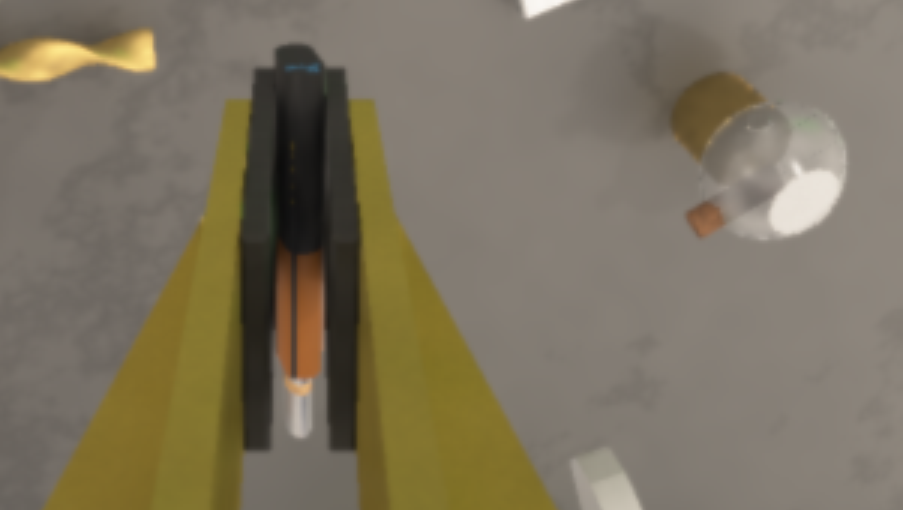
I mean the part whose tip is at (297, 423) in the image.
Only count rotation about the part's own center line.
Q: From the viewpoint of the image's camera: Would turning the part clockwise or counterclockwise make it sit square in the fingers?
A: Clockwise
